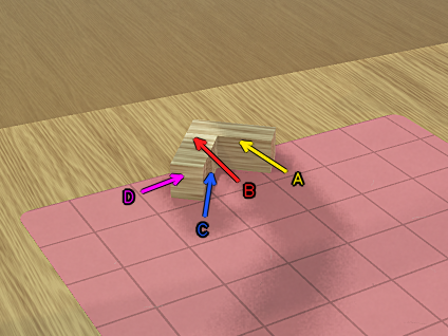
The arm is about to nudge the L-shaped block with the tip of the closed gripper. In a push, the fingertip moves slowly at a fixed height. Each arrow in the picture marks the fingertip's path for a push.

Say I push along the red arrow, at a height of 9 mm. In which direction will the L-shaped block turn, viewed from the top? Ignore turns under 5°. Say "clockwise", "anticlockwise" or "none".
anticlockwise
